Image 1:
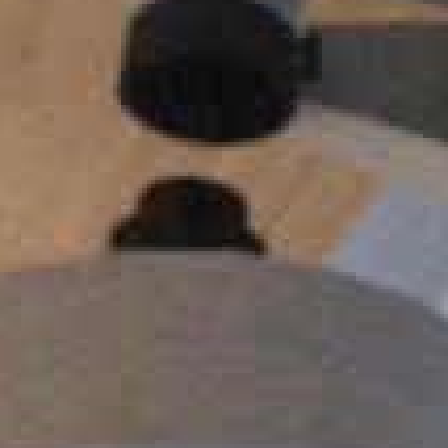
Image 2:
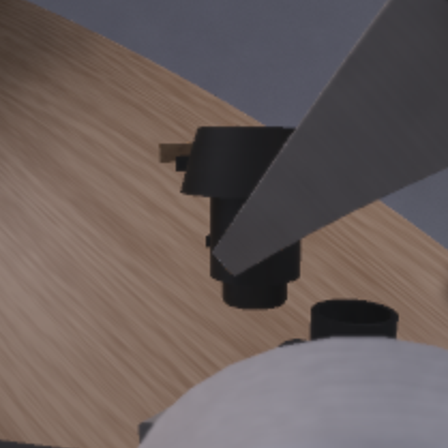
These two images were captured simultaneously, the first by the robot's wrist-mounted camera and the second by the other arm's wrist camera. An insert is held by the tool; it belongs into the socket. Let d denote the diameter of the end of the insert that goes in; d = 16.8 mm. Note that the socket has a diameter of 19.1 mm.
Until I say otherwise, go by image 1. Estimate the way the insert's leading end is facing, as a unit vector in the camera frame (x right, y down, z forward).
[0.14, -0.92, 0.36]
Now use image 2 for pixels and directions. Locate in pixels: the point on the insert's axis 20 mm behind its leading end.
(256, 224)
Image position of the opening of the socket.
(354, 311)
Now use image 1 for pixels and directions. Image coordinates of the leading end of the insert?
(193, 202)
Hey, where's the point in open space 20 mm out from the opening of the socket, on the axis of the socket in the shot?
(191, 243)
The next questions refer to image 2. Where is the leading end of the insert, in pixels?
(254, 300)
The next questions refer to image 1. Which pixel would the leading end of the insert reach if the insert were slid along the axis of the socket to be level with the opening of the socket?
(194, 196)
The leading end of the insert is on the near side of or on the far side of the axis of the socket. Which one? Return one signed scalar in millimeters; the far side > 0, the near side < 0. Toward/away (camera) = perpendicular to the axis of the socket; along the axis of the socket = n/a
26.1
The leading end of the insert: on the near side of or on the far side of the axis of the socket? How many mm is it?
26.1 mm to the far side
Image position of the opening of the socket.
(207, 98)
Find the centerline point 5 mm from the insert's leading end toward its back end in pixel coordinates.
(190, 233)
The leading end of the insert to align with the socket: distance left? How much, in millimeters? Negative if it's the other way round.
-0.4
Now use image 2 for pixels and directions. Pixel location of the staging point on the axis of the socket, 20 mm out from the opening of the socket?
(361, 235)
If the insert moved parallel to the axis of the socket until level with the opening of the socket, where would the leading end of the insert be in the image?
(254, 304)
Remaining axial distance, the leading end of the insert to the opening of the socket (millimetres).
1.1 mm
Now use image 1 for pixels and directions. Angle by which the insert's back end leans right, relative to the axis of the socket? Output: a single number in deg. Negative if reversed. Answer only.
0
